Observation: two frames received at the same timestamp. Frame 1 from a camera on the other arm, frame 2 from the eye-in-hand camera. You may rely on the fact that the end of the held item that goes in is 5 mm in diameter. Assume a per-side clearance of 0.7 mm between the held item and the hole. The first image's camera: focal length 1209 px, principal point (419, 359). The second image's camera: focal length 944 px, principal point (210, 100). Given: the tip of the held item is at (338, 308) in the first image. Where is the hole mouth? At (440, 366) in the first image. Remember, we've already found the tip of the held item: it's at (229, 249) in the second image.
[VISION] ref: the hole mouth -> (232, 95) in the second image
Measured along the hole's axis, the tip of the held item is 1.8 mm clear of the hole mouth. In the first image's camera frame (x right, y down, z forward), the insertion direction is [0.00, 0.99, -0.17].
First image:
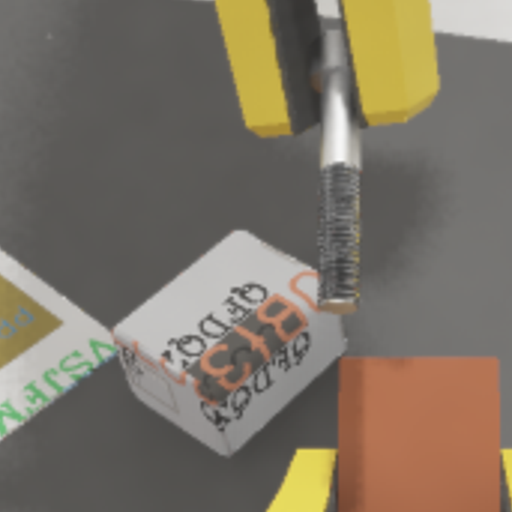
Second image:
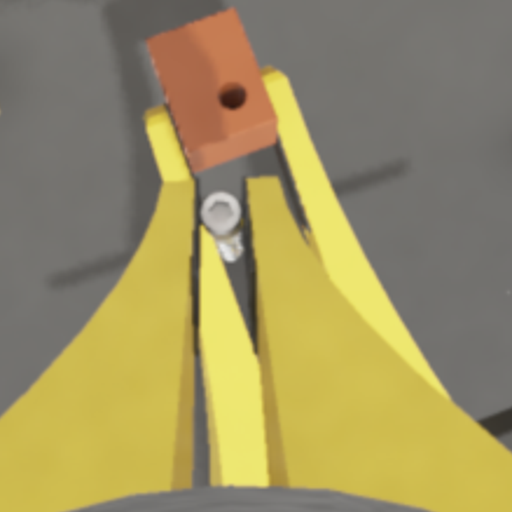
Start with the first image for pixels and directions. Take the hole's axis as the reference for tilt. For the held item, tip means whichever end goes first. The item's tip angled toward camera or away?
toward

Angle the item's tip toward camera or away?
away

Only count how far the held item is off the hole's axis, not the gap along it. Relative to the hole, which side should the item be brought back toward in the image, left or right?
Right

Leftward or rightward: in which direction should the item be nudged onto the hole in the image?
Rightward

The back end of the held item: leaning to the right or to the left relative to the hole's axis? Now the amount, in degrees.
0.1° left

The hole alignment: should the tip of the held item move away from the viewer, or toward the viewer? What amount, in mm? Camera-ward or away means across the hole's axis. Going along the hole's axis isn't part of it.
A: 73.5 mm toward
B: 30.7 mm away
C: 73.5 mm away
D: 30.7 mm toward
B

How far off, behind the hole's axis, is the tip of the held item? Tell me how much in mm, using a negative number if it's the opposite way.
-30.7
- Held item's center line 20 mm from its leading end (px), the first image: (340, 147)
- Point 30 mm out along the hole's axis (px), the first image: (439, 160)
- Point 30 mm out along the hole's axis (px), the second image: (231, 53)
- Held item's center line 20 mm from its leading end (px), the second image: (224, 228)
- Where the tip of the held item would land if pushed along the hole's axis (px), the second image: (230, 250)
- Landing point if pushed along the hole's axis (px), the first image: (338, 323)
